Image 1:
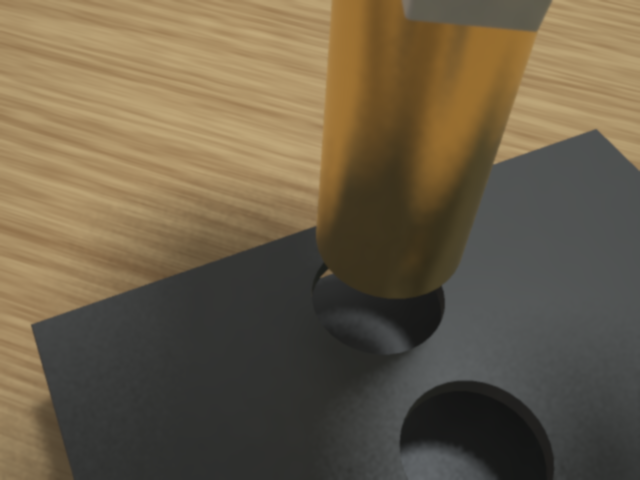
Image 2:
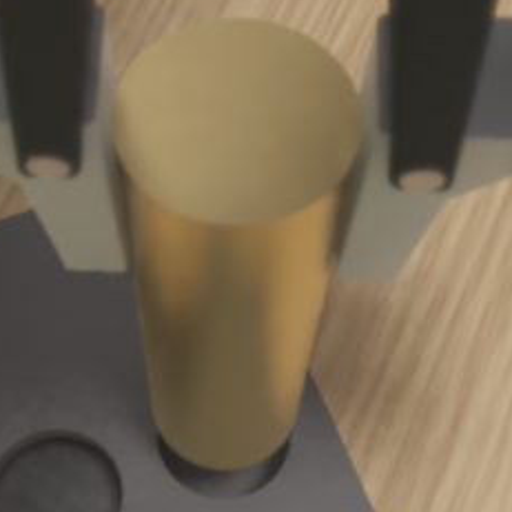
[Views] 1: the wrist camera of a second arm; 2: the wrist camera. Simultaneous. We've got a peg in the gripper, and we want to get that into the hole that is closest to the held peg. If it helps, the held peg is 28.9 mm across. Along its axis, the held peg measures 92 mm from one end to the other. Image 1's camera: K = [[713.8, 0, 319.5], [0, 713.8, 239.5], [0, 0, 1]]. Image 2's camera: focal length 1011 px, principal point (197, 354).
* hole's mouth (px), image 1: (378, 295)
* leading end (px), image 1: (389, 237)
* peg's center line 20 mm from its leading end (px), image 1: (403, 165)
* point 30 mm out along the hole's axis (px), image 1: (396, 204)
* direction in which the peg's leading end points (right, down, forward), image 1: [-0.05, 0.62, 0.78]
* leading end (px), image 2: (224, 400)
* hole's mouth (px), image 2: (223, 433)
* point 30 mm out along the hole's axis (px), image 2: (225, 382)
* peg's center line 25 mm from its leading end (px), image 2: (227, 349)
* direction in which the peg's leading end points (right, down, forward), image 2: [0.01, 0.40, 0.92]
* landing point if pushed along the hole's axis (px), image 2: (223, 433)
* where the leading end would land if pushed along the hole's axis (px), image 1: (378, 295)
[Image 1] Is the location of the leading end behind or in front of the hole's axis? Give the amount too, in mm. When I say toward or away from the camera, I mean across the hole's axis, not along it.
0 mm
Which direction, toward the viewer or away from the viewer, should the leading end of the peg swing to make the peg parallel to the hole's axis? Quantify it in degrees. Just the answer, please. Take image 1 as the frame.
0 degrees
